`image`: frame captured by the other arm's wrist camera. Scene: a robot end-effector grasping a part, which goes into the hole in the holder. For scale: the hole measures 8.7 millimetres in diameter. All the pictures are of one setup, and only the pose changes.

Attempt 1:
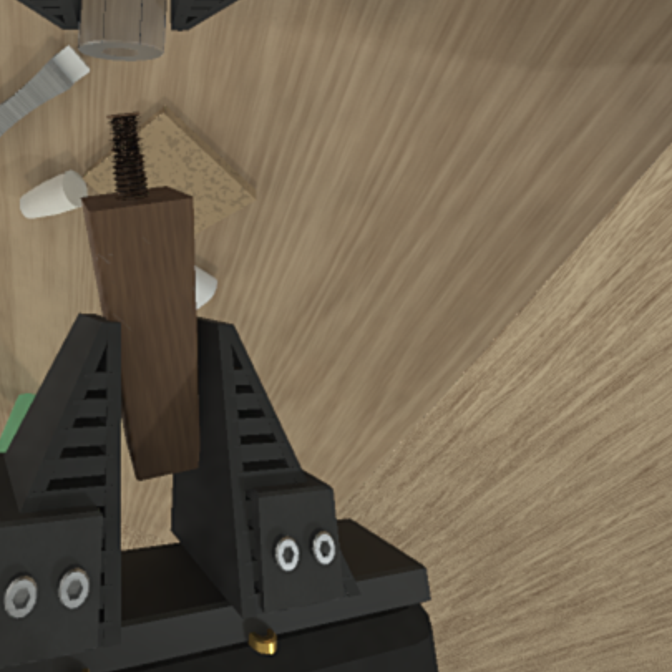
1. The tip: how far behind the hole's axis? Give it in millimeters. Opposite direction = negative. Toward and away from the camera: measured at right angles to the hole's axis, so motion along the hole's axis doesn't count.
0
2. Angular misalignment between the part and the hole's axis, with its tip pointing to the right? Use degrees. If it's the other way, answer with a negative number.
-10
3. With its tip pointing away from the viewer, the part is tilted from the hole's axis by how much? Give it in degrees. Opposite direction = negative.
-3
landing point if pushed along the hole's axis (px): [126, 53]

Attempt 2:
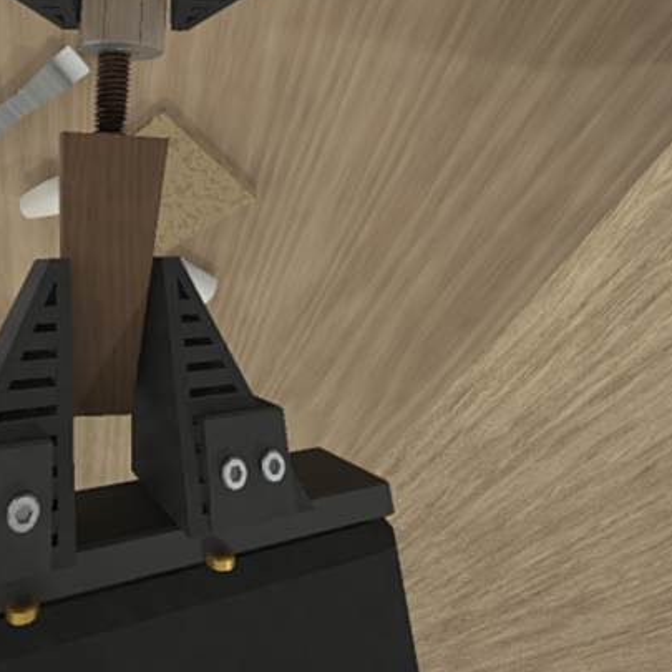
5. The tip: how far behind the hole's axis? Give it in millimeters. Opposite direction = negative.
0
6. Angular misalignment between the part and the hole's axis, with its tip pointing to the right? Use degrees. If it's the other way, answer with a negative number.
0
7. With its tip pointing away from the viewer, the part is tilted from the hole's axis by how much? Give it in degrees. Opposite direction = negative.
0
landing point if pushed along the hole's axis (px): [114, 52]

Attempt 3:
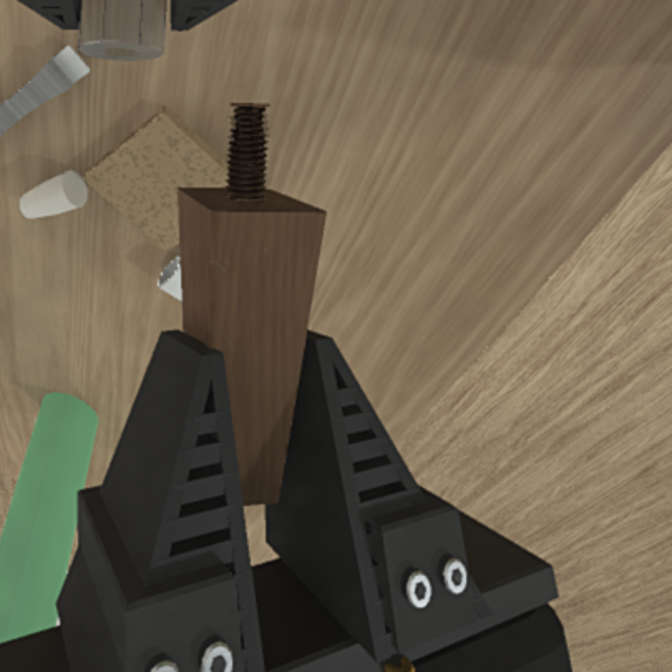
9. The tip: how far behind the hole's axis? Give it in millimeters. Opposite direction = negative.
-9
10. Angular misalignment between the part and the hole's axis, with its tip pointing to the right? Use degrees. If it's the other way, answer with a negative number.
0
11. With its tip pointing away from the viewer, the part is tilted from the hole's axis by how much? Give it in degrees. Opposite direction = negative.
-6
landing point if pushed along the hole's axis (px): [252, 46]

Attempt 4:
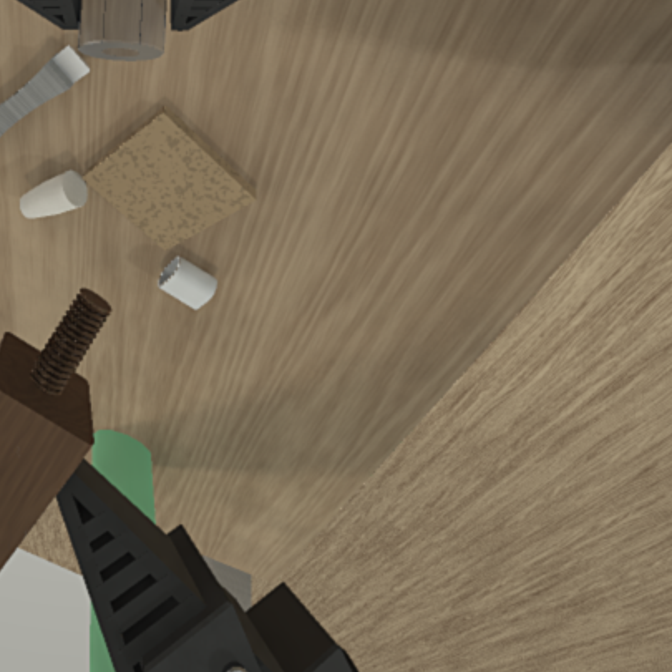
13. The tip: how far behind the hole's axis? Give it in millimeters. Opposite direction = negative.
-7
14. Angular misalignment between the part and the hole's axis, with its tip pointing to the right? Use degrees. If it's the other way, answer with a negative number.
+29
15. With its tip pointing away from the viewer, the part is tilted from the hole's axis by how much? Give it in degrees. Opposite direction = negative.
+2
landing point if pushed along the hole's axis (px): [112, 44]

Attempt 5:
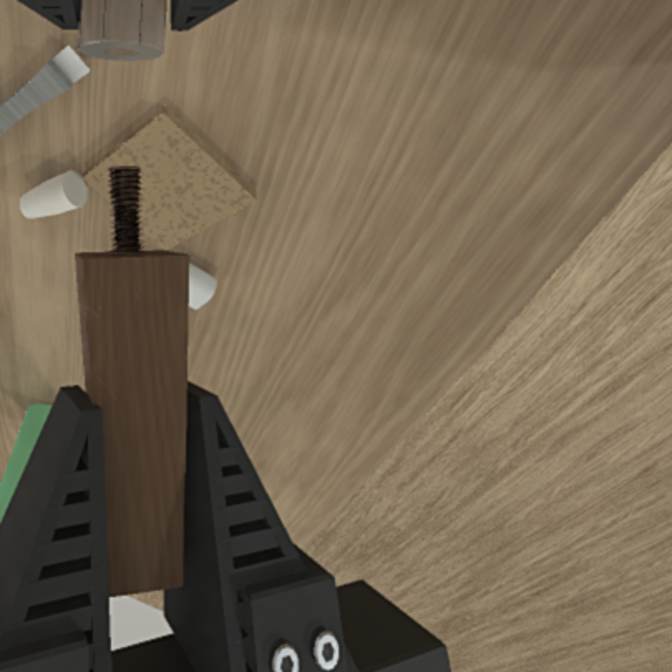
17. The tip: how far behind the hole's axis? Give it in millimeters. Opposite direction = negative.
+3
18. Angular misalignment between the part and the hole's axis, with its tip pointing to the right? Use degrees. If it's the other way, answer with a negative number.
-5
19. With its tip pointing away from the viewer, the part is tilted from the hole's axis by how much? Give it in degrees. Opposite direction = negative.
+10
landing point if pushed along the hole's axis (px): [131, 55]

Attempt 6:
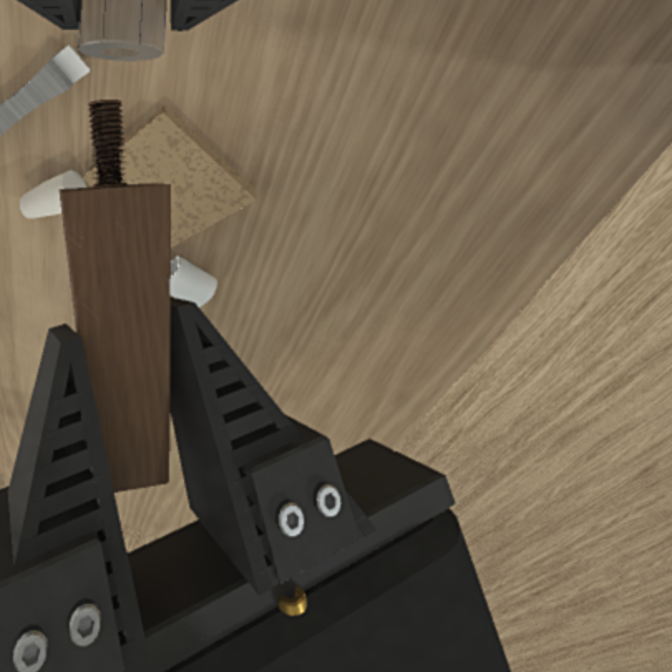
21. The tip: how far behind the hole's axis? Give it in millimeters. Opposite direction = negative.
0
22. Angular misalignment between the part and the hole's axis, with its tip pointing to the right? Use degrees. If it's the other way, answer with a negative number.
-7
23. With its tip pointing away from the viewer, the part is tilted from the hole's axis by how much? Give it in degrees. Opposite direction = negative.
+3
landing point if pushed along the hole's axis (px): [108, 51]

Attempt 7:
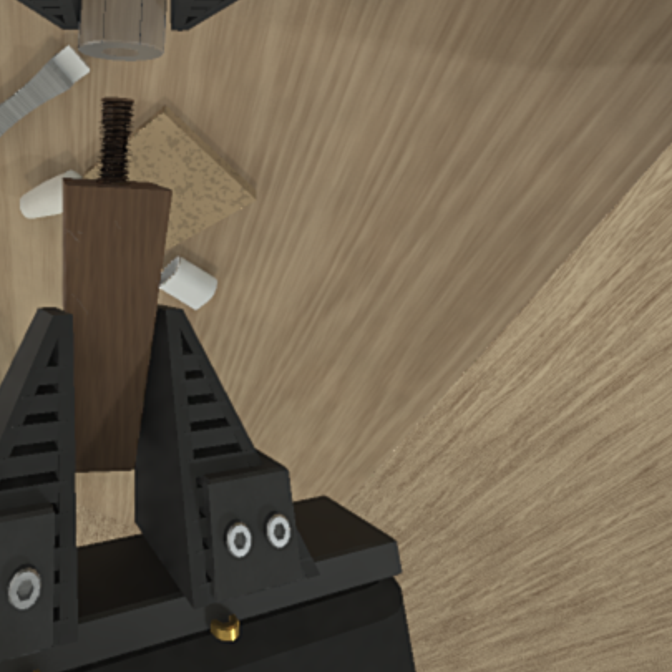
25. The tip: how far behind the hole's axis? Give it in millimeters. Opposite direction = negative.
0
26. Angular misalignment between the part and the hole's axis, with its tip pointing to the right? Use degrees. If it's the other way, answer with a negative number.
0
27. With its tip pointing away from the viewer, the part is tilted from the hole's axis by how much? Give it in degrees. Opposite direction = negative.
0
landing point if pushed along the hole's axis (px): [120, 52]

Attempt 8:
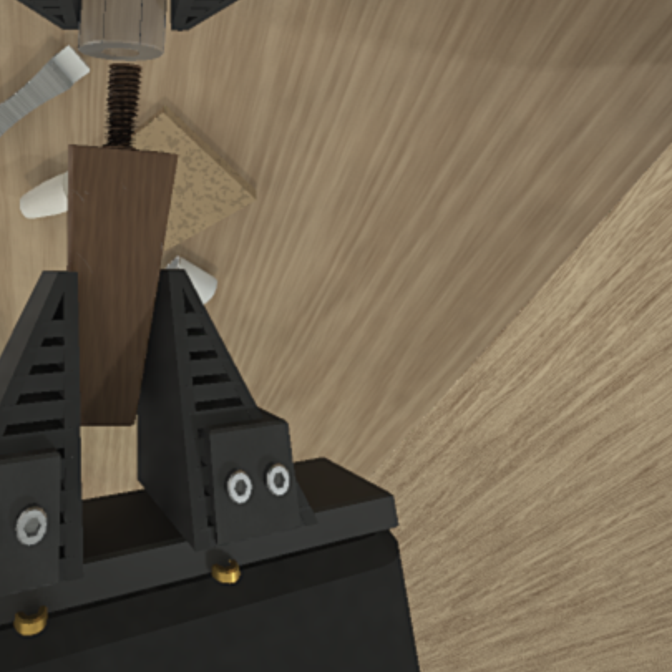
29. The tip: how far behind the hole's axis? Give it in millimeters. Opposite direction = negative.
0
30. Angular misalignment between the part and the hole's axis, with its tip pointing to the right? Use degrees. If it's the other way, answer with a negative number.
+1
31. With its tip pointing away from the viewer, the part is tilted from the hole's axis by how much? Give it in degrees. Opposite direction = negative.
-1
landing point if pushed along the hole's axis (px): [126, 53]
